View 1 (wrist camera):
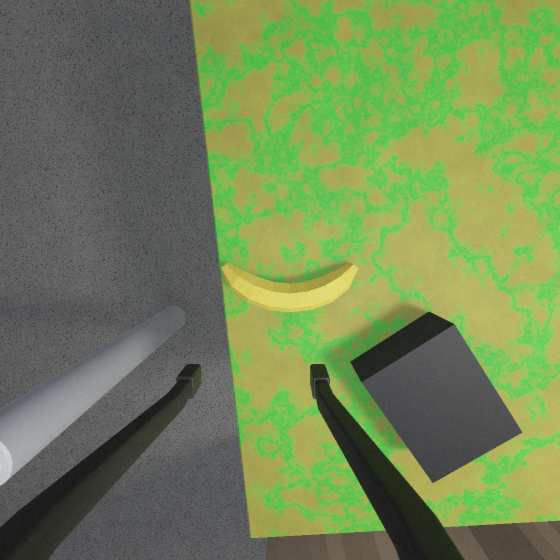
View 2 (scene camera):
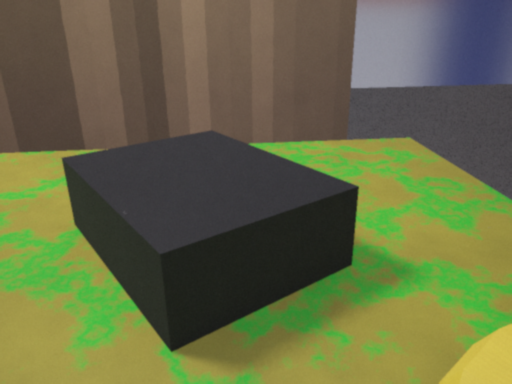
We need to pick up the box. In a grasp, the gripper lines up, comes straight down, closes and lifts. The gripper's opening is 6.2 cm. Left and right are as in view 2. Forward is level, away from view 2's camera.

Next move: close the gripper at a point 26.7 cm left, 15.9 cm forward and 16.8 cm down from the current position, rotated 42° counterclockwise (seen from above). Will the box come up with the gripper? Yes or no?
No
